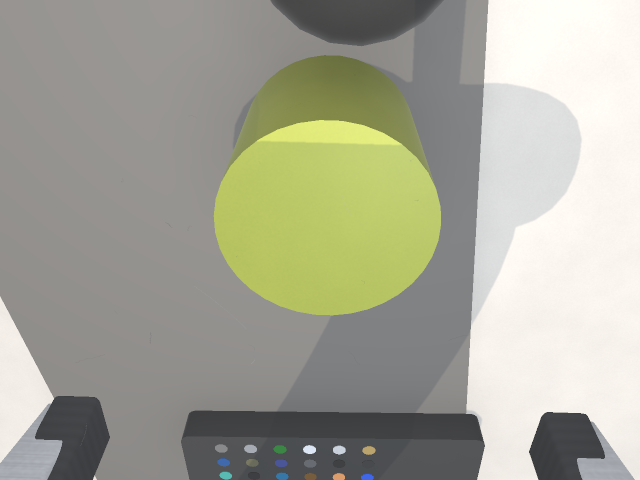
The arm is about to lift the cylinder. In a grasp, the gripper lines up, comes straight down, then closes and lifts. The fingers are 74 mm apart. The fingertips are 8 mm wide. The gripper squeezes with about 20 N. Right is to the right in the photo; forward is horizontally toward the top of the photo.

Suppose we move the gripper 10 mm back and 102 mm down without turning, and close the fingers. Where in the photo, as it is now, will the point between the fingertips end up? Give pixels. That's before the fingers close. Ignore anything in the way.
(326, 196)

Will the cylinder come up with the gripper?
Yes.

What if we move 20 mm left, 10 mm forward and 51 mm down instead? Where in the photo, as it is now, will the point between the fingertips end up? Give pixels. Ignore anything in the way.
(240, 222)

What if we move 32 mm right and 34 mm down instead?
(465, 303)
